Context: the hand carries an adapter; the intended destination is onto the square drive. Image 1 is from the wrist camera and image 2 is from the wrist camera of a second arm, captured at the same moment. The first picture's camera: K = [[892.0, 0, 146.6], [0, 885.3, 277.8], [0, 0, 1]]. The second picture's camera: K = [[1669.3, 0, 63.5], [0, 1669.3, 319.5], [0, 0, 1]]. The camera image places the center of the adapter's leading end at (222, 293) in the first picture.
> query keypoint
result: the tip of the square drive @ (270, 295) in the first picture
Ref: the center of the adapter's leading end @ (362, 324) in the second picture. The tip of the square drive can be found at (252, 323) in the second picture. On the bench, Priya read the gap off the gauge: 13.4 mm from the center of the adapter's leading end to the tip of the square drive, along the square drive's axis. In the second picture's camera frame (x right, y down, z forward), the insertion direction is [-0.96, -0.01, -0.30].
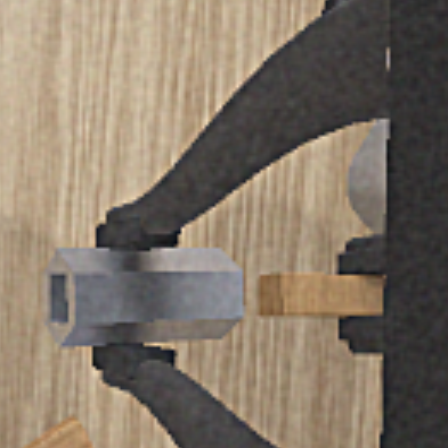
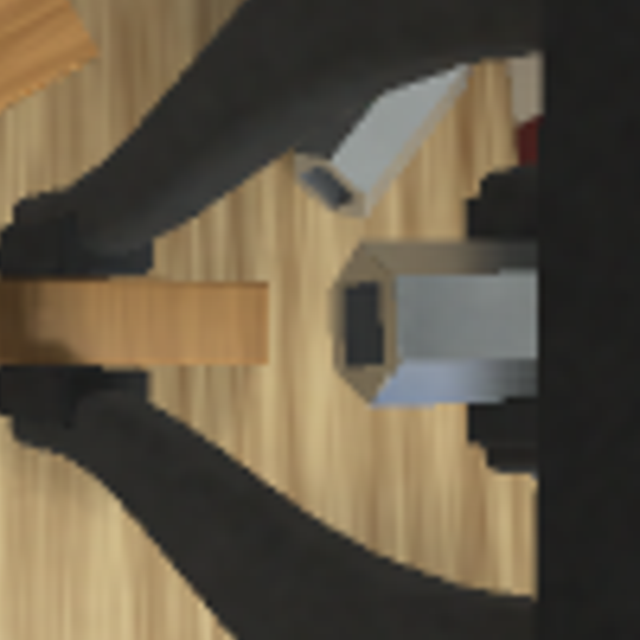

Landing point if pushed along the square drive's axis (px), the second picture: (257, 323)
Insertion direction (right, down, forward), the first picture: [0.89, 0.02, 0.46]
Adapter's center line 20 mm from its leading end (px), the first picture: (140, 295)
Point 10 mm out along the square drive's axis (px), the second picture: (330, 323)
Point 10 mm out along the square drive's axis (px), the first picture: (232, 294)
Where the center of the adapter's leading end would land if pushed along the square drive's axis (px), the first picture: (274, 294)
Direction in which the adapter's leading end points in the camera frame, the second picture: [-0.95, 0.03, -0.30]
